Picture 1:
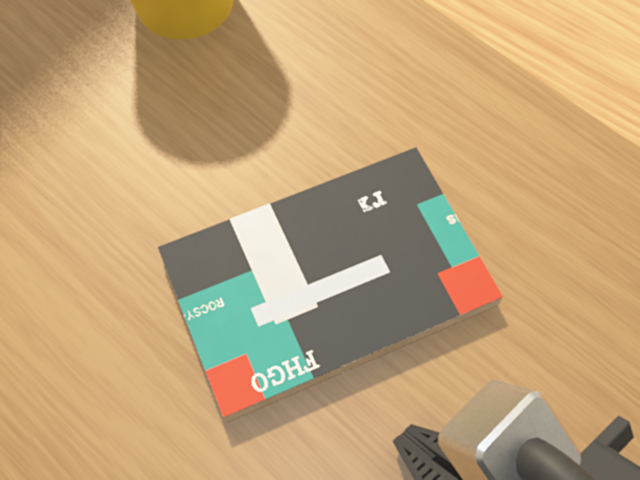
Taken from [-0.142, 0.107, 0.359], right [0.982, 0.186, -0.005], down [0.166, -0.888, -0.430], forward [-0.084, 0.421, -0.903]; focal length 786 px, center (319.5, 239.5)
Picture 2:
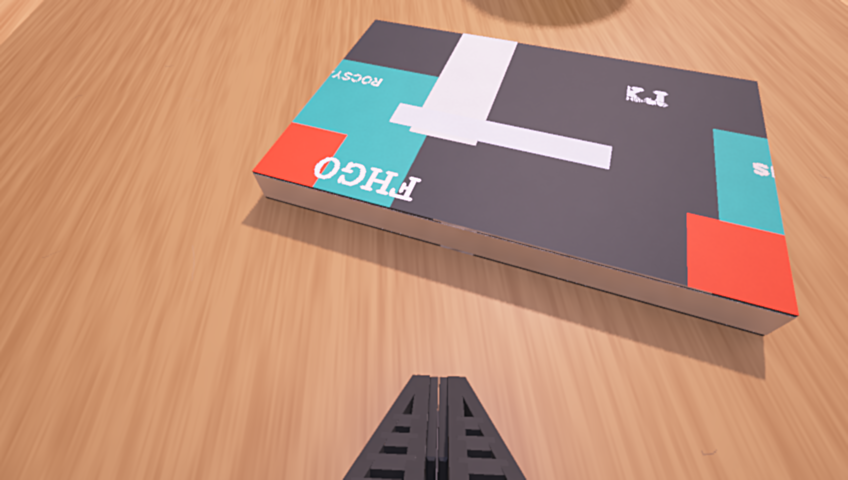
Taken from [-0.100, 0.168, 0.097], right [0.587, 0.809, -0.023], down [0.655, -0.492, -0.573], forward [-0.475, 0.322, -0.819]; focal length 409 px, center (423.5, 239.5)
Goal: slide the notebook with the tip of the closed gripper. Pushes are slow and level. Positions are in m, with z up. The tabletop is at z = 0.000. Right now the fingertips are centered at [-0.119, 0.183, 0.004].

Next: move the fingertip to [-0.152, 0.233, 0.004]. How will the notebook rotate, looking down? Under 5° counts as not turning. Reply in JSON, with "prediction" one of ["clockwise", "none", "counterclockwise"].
{"prediction": "none"}

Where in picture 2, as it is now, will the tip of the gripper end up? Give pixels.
[507, 197]

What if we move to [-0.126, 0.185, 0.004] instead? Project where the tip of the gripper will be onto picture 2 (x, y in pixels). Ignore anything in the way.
[426, 359]

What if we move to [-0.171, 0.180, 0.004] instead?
[317, 242]

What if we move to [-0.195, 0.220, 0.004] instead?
[391, 137]
